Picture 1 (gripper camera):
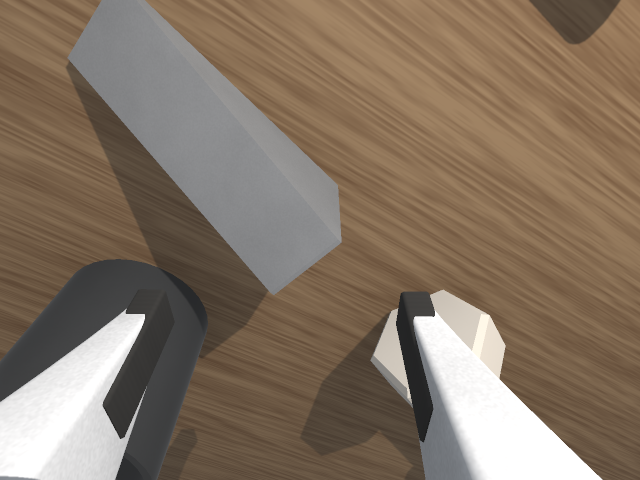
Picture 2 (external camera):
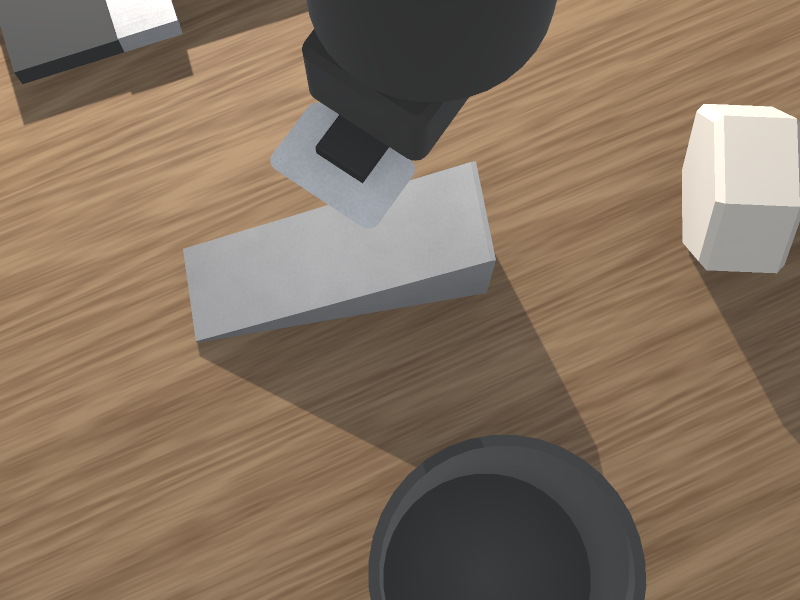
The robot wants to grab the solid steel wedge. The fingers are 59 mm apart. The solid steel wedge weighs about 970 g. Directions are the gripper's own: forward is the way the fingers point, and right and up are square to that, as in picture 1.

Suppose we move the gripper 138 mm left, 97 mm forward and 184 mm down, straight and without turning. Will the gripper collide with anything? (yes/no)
yes

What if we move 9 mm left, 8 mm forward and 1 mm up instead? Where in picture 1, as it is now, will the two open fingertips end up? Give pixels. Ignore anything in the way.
(148, 282) and (362, 284)

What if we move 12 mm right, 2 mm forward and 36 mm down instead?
(235, 384) and (422, 386)

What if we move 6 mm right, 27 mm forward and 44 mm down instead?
(235, 340) and (389, 341)
